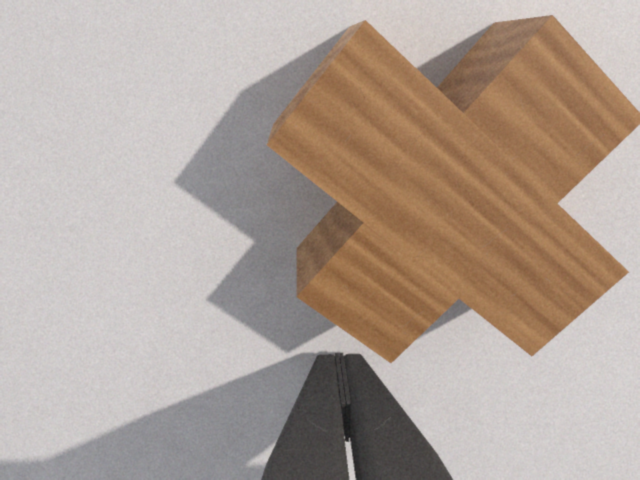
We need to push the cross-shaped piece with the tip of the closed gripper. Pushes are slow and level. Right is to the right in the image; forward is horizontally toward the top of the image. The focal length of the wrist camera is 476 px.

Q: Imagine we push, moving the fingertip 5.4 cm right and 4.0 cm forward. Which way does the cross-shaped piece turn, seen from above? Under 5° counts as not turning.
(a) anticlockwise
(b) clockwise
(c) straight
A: a

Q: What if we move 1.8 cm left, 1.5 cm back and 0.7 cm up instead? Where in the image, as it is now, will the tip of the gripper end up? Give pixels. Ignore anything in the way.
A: (272, 431)
